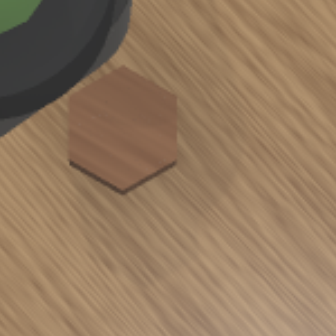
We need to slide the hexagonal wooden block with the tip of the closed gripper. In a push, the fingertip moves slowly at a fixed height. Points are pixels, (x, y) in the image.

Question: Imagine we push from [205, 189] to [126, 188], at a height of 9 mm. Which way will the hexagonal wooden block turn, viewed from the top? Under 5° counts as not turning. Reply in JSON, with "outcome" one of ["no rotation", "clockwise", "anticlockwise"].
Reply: {"outcome": "clockwise"}

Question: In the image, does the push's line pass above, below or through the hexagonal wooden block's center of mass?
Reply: Below it

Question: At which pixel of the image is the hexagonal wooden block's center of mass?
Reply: [122, 131]

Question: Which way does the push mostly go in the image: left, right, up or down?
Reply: left
